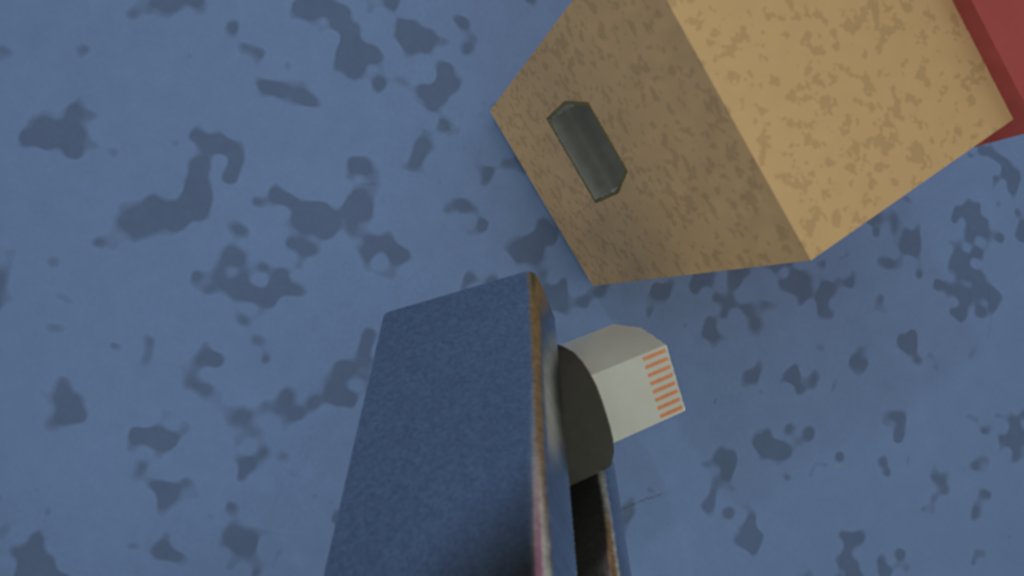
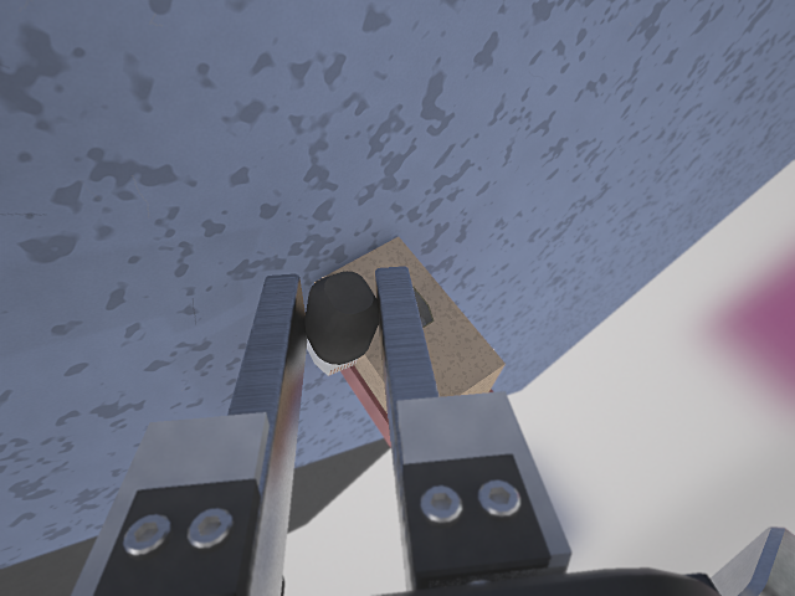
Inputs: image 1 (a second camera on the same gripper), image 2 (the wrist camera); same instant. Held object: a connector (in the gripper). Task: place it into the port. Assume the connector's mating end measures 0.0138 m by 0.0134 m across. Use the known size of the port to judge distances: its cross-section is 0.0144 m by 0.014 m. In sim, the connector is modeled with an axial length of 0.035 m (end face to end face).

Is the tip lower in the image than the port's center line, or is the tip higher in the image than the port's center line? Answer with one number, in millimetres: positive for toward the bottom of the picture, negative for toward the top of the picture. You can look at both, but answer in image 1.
31.3

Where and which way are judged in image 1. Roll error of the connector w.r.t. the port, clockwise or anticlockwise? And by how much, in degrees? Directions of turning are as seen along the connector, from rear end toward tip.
clockwise, 5 degrees

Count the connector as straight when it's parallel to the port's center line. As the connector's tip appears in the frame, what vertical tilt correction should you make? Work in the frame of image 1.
Tip tilted up

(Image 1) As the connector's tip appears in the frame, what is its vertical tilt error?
Tip tilted down

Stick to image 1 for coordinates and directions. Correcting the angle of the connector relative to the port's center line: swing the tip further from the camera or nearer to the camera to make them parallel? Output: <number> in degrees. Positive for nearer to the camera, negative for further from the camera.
6
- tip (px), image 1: (650, 370)
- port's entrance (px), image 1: (588, 149)
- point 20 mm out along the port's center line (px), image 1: (471, 219)
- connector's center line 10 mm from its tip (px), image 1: (589, 396)
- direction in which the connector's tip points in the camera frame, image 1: [0.90, -0.32, 0.30]
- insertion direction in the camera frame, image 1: [0.83, -0.52, 0.22]
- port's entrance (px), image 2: (409, 312)
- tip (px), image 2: (331, 351)
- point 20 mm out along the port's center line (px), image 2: (411, 282)
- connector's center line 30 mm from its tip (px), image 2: (346, 301)
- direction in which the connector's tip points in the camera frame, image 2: [-0.24, 0.53, 0.81]
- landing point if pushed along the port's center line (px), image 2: (334, 363)
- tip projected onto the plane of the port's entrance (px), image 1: (701, 335)
